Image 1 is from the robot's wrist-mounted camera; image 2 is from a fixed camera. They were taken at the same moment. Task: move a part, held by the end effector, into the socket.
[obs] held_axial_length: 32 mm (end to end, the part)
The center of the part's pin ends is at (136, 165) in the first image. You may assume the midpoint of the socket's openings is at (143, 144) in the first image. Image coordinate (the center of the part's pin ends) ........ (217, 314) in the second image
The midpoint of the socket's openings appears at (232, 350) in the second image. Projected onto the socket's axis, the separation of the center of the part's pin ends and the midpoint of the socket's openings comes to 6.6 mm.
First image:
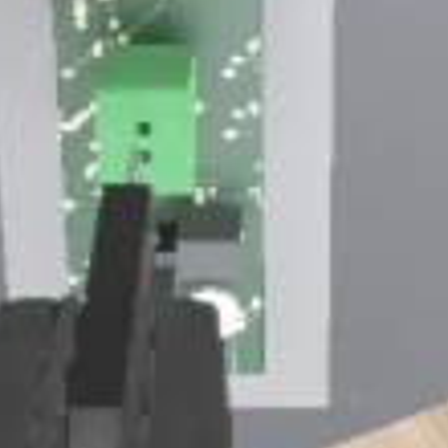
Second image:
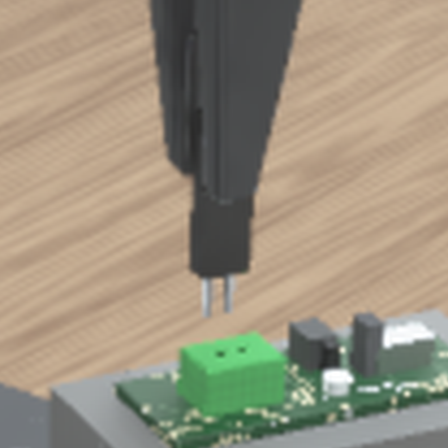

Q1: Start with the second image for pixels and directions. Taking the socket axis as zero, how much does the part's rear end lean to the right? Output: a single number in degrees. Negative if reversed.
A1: 0
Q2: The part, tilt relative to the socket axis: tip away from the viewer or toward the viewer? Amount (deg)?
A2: 0°
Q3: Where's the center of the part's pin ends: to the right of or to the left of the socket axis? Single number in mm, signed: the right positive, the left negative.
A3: -2.5
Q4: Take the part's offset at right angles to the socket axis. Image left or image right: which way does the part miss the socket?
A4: Image left
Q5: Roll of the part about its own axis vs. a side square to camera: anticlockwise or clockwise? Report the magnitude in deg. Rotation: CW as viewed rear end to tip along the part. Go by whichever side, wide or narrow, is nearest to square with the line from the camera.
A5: Hard to tell from this view: probably between 10° anticlockwise and 76° anticlockwise. A closer look or another angle would help.
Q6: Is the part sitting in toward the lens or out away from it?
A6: in
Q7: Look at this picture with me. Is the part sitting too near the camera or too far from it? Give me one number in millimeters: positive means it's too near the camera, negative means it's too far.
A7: +1.3 mm
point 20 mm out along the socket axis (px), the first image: (123, 292)
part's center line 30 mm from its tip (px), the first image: (99, 424)
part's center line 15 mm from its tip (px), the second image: (221, 220)
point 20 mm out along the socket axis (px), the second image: (238, 228)
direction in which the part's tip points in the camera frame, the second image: [0.06, 0.85, 0.53]
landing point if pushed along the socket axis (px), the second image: (215, 354)
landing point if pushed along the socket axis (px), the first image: (142, 121)
